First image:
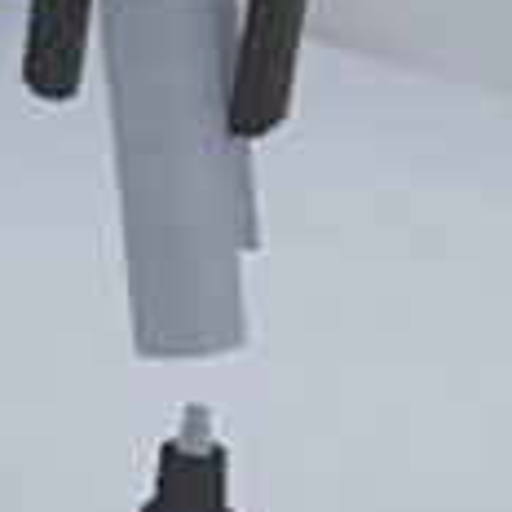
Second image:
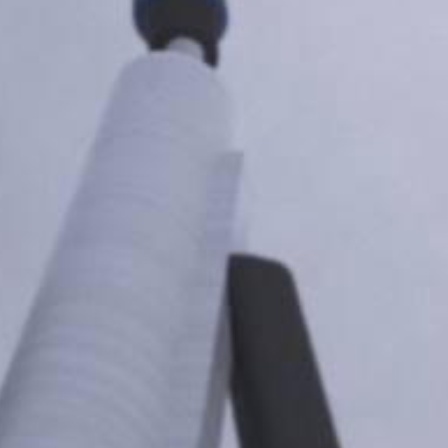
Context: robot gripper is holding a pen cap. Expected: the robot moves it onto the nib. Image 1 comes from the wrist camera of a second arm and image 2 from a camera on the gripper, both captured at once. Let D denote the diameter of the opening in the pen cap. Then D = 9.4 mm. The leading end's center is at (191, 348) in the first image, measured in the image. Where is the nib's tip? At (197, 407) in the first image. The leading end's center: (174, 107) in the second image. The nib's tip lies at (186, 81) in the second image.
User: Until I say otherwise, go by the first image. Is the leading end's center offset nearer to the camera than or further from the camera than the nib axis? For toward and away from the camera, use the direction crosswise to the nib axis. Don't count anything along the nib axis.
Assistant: further
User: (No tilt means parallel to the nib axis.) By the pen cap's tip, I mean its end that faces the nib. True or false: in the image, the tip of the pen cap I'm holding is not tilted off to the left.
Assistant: True
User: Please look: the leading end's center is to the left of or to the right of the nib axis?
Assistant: left
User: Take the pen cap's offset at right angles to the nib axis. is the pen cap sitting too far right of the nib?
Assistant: no
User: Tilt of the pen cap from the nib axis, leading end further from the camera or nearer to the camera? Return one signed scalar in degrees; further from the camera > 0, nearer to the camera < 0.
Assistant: -5.1
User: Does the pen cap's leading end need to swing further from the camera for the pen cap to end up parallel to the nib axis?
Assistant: yes
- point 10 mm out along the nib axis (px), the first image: (204, 324)
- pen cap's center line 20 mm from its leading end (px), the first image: (174, 177)
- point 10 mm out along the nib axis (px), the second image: (191, 141)
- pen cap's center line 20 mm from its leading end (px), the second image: (140, 234)
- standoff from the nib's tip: 6.6 mm
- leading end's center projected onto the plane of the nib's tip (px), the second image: (172, 69)
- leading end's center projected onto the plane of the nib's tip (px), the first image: (186, 402)
